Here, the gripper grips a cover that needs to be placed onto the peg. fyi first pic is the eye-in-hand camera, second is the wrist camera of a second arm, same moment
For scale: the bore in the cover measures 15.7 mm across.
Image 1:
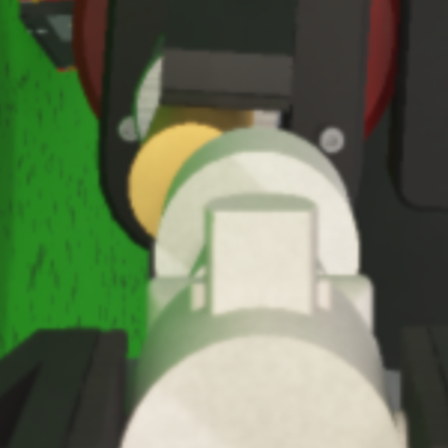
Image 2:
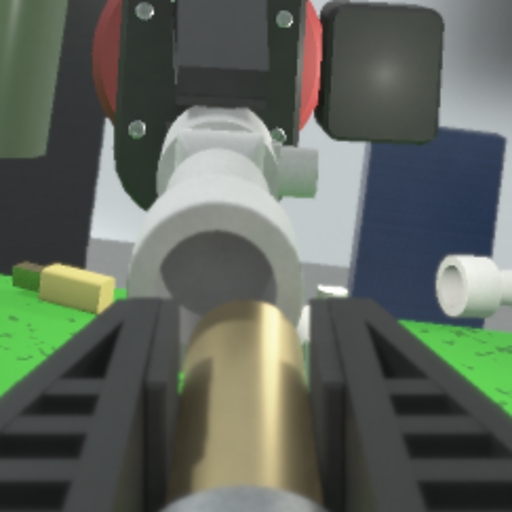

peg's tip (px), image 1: [190, 186]
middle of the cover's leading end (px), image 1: [256, 222]
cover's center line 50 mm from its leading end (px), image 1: [259, 352]
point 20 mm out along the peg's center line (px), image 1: [182, 223]
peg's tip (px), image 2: [244, 358]
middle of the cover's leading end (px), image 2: [215, 291]
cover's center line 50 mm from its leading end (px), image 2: [217, 195]
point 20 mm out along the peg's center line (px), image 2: [244, 307]
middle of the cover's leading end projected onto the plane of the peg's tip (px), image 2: [215, 293]
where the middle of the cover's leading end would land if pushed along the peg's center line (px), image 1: [256, 220]
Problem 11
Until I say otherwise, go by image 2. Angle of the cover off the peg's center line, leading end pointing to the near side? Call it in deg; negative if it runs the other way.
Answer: -1
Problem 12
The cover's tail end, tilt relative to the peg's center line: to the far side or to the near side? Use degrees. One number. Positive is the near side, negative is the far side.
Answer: 1
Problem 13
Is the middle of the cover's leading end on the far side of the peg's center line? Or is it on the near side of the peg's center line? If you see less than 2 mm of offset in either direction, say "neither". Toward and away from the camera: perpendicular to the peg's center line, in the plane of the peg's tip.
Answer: near side
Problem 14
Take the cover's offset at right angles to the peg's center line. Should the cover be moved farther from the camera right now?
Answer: Yes
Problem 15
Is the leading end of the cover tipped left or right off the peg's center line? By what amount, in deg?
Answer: right, 1°
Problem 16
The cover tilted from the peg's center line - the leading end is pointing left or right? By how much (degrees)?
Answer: right, 1°
